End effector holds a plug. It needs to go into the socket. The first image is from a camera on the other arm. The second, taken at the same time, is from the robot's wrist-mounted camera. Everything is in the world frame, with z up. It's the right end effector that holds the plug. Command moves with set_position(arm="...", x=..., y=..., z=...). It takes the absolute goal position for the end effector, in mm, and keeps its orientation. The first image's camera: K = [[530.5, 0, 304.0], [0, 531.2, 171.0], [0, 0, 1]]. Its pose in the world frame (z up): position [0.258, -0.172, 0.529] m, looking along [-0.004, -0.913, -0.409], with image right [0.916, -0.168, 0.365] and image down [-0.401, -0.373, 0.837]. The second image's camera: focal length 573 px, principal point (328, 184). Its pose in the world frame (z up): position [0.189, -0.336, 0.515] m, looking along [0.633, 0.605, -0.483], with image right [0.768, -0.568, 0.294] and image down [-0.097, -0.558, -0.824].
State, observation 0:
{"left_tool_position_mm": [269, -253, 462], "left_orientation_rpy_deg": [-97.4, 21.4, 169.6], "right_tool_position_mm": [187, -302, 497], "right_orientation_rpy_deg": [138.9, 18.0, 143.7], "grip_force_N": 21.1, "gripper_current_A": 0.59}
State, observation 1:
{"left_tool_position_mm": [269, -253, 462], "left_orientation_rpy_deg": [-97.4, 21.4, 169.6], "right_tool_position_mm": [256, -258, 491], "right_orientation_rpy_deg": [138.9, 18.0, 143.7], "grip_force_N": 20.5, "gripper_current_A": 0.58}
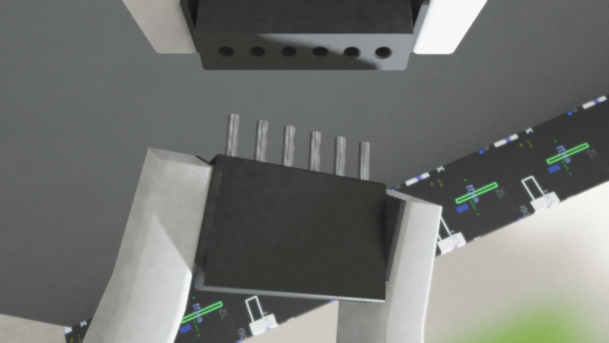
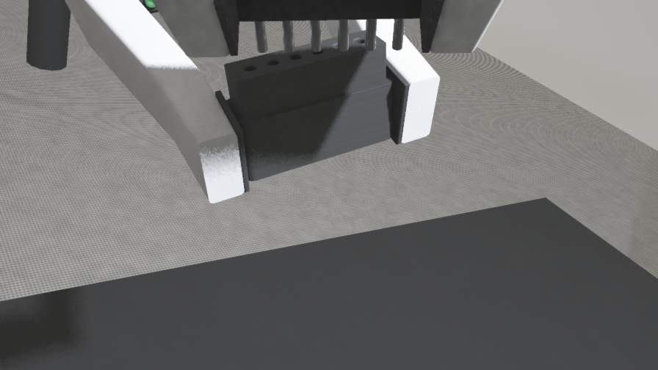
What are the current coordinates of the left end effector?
[269, -253, 462]

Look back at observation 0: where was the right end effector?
[187, -302, 497]

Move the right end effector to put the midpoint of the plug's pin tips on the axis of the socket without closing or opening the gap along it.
set_position(arm="right", x=259, y=-245, z=491)
